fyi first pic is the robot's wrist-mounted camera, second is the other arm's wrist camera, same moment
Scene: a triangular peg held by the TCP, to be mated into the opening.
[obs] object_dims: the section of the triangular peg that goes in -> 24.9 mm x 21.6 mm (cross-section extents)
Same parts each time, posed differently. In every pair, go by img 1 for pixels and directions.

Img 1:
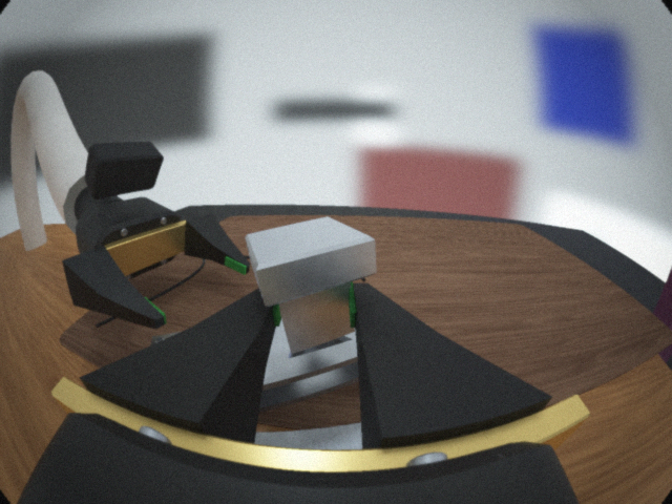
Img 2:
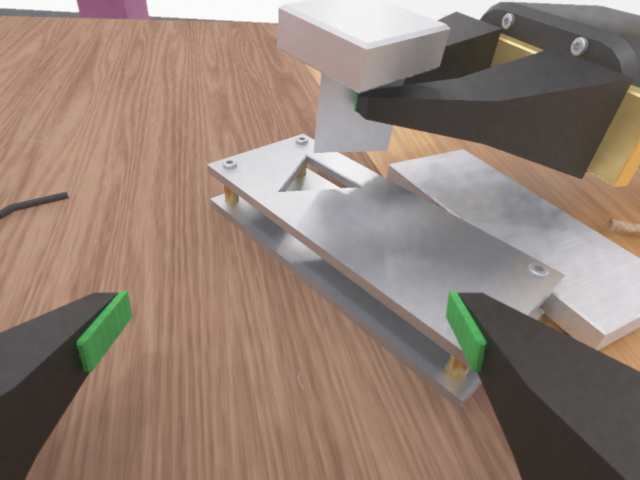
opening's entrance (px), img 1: [314, 337]
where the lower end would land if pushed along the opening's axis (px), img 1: [318, 353]

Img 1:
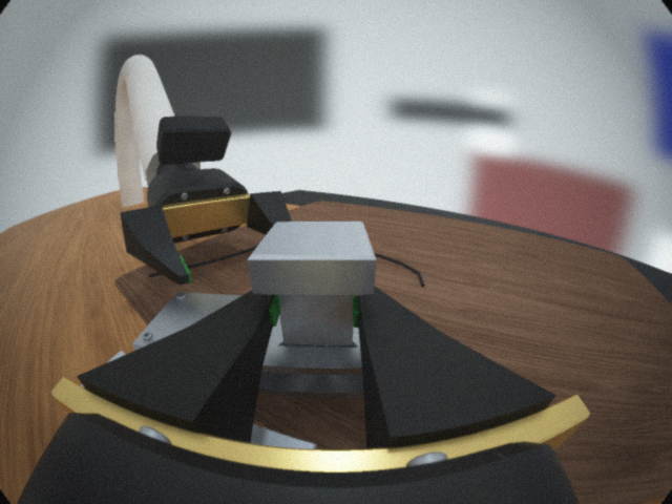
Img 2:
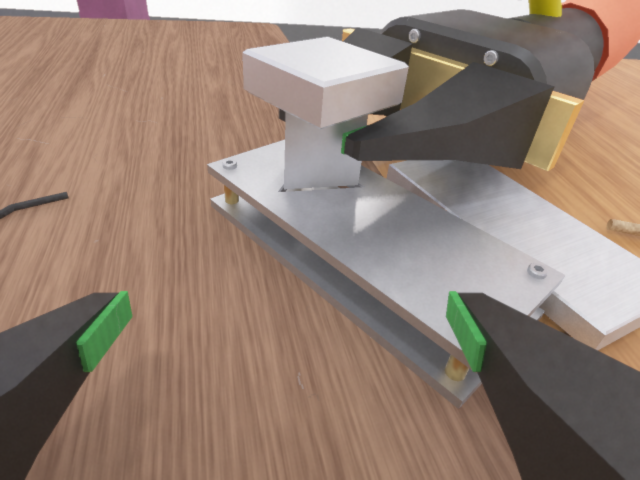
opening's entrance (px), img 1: [318, 332]
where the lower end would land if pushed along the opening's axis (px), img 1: [318, 332]

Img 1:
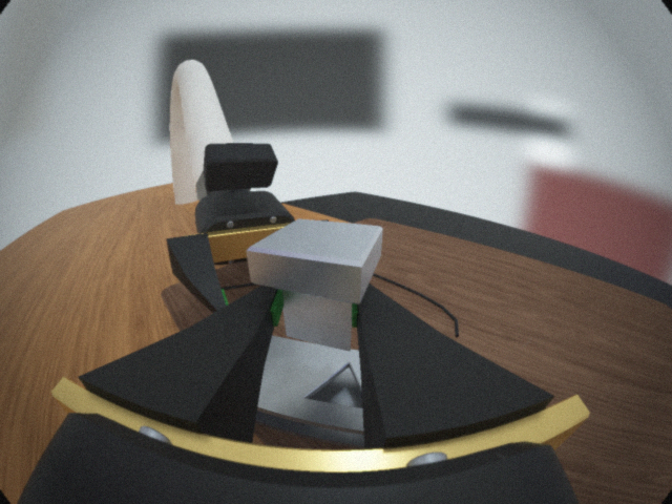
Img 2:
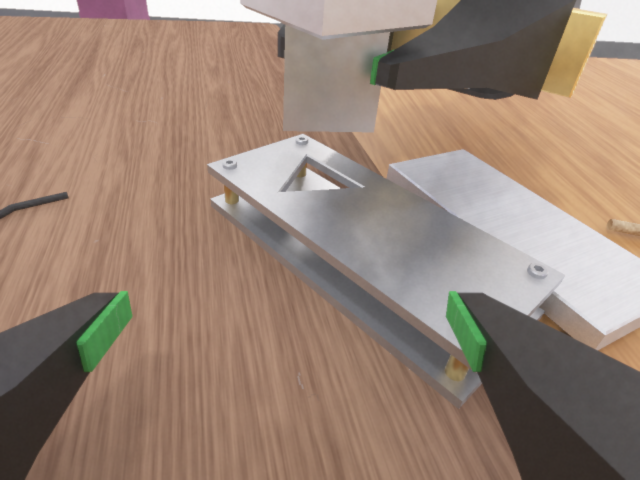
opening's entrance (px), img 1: [342, 388]
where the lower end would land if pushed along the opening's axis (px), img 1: [325, 373]

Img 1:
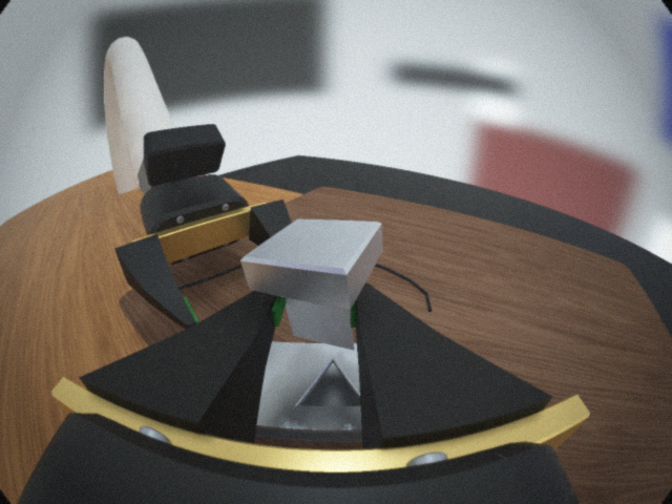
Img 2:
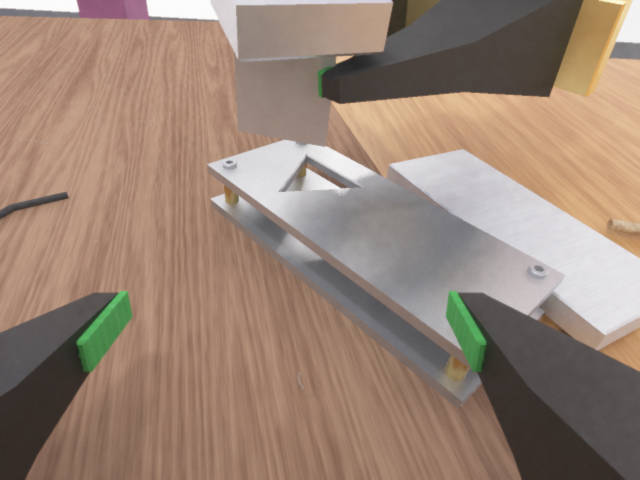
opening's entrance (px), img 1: [332, 389]
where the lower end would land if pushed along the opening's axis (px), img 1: [331, 361]

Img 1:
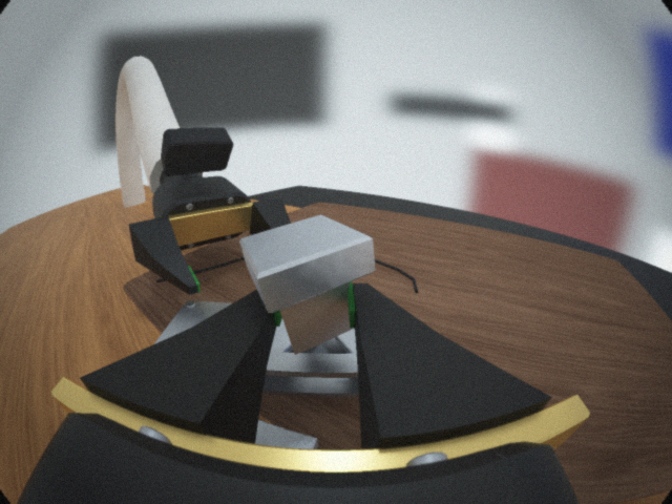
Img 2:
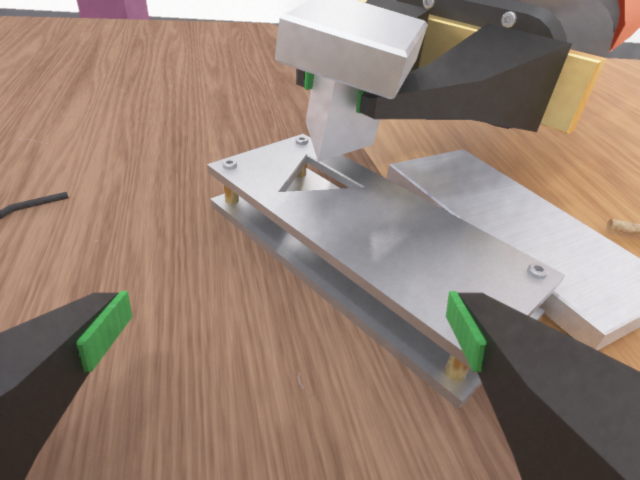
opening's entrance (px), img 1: [318, 339]
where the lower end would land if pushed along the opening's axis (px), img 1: [319, 350]

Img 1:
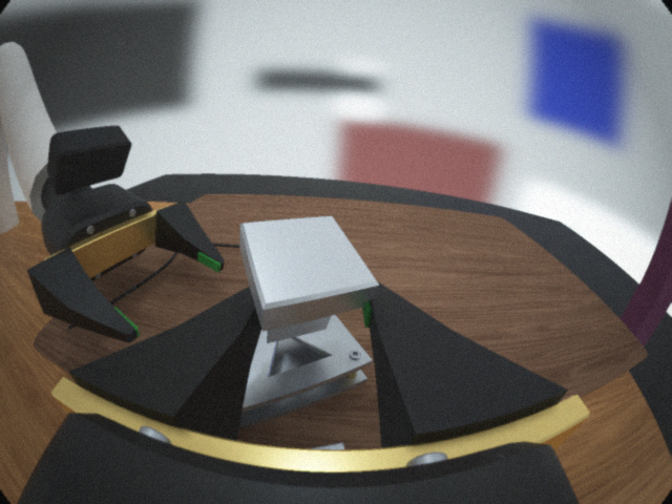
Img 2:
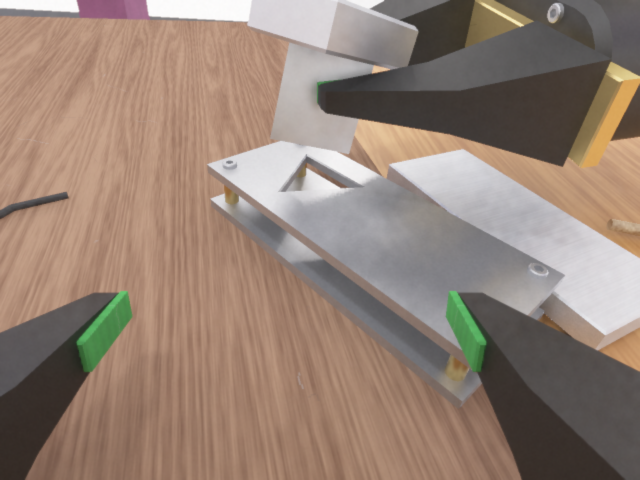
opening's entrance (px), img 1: [293, 352]
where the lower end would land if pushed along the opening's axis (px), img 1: [292, 343]
